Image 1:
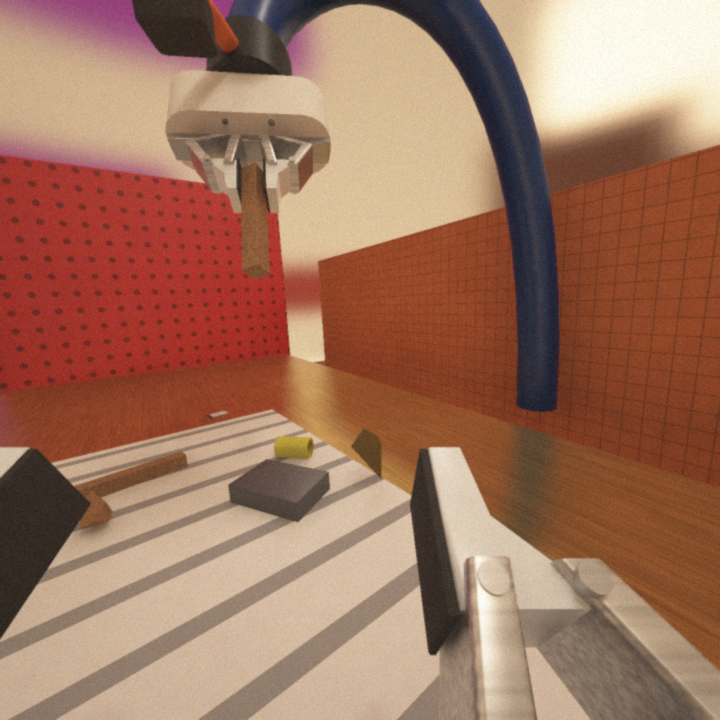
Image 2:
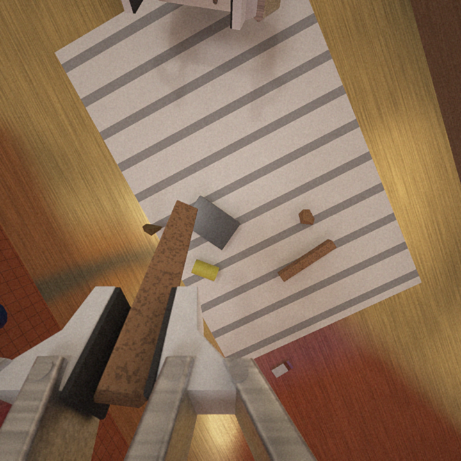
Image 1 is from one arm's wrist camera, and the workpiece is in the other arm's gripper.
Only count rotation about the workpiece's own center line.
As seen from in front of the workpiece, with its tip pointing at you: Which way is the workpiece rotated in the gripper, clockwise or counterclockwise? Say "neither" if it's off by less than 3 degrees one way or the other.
counterclockwise
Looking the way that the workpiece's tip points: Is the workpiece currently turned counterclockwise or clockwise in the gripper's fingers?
clockwise
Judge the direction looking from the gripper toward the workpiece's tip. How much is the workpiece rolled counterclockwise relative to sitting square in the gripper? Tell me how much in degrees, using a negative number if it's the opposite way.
-28
